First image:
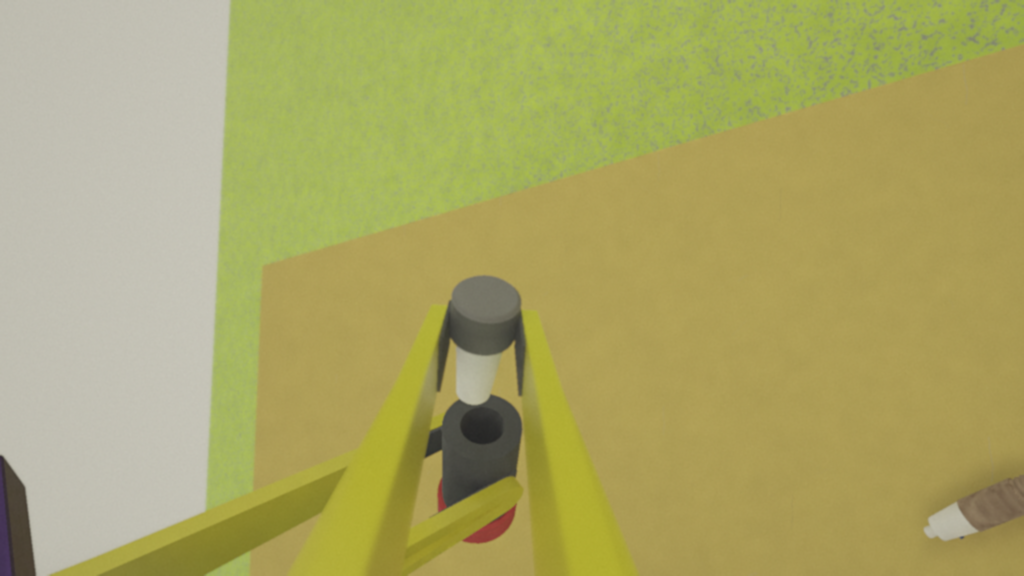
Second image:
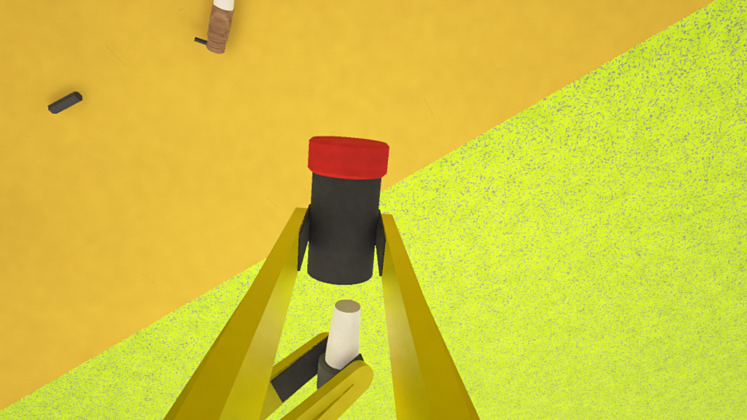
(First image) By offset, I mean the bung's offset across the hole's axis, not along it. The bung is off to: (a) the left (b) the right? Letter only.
a
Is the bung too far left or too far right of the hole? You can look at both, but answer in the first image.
left
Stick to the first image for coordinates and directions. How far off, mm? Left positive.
2.9 mm
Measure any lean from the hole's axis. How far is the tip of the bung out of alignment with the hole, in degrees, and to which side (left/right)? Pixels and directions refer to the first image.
4 degrees, left
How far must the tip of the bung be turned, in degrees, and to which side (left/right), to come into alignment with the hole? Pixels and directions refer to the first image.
4 degrees, right
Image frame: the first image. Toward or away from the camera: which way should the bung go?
Toward the camera
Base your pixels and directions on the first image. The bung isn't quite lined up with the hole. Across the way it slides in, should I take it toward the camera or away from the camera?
toward
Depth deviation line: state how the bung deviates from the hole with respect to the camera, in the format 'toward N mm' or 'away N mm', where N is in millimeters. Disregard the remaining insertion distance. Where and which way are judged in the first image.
away 2.1 mm
